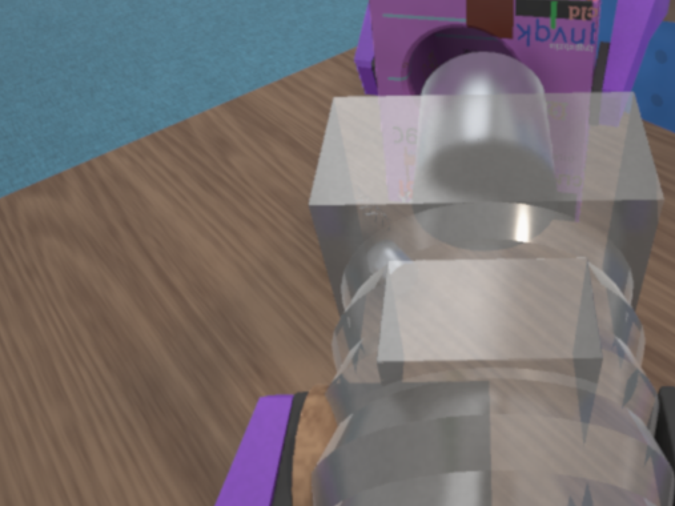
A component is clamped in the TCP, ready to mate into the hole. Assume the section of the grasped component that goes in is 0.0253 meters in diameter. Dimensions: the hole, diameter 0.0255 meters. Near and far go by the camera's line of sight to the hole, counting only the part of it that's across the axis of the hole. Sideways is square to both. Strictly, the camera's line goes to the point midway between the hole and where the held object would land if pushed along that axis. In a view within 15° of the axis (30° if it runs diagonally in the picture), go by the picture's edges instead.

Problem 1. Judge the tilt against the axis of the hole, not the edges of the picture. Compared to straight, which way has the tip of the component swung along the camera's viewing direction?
Toward the camera
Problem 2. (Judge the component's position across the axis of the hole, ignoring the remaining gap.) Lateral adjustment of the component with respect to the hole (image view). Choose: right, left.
Left
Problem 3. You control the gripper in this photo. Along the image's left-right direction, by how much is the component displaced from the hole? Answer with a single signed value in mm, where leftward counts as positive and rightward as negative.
-5.0 mm
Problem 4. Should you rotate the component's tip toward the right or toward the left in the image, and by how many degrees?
Toward the right, 15°
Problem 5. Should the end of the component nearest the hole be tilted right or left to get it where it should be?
right
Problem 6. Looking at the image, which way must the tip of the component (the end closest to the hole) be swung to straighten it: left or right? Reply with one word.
right
